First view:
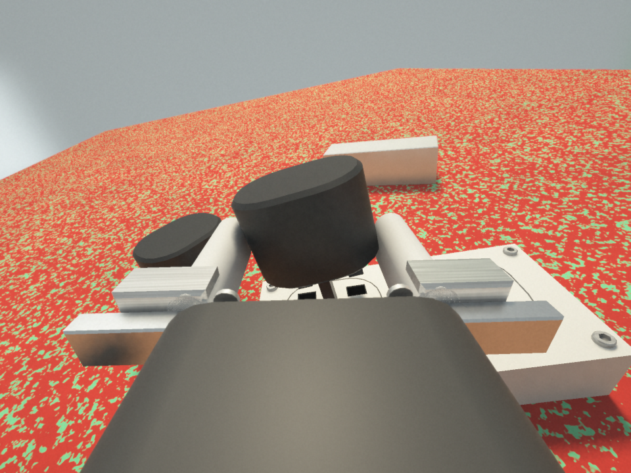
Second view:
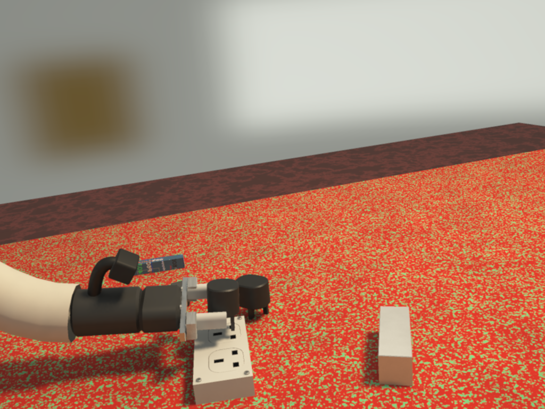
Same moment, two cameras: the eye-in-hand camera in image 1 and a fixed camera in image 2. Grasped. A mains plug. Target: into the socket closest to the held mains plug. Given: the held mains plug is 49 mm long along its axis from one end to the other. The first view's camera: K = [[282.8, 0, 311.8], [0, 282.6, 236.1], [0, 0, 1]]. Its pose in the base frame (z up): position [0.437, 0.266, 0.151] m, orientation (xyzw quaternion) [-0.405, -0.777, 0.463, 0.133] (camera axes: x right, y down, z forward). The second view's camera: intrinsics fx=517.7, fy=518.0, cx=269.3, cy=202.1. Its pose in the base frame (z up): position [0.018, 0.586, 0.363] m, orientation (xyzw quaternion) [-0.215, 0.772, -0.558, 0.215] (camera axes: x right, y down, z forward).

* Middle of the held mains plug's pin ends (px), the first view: (332, 294)
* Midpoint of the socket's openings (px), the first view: (333, 310)
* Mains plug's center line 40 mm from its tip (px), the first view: (302, 203)
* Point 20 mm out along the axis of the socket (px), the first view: (326, 273)
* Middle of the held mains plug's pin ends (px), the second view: (223, 326)
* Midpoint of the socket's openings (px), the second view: (224, 332)
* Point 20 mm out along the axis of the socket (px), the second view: (222, 317)
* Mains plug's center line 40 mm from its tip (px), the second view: (222, 292)
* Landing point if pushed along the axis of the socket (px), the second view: (224, 333)
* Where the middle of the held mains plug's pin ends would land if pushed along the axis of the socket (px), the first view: (334, 308)

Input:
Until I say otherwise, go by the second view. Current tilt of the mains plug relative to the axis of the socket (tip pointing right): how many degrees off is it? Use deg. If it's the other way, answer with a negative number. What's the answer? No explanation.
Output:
-5

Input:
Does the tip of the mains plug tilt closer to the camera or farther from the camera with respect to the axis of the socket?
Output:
Closer

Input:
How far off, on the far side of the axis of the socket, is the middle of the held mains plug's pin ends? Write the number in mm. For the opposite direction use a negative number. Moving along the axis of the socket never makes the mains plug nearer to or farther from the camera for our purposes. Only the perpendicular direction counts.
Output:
-0.7

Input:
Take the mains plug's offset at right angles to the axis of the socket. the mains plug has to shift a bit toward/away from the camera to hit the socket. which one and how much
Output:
away, 0.7 mm

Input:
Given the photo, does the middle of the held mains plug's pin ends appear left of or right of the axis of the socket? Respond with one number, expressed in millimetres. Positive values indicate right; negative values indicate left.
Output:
0.6
